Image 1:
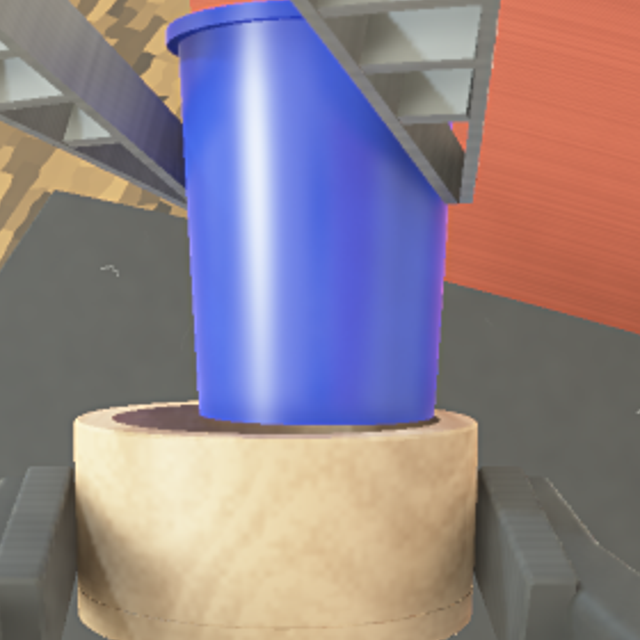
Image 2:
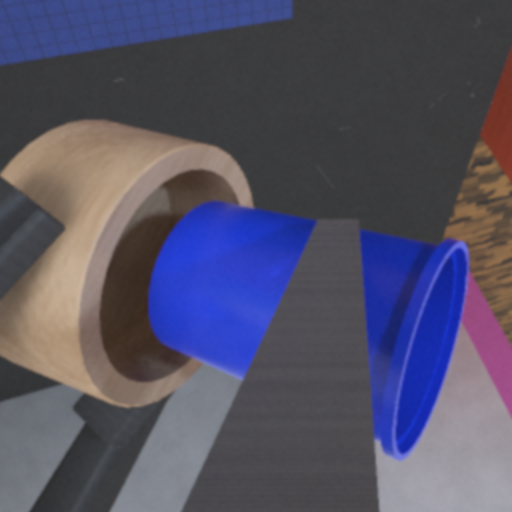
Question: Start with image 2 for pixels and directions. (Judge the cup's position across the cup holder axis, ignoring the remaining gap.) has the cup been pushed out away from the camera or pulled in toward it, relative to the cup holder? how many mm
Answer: pushed out away from the camera, 5.6 mm
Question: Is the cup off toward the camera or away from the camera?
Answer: away from the camera
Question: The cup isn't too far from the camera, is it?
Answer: Yes, it is.
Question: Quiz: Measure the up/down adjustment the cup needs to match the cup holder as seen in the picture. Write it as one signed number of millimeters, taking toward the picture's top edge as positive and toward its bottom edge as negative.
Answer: -1.3 mm
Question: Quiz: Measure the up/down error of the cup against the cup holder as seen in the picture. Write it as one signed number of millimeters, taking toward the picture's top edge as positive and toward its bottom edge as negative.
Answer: +1.3 mm
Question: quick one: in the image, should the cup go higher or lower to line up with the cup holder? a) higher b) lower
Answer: b
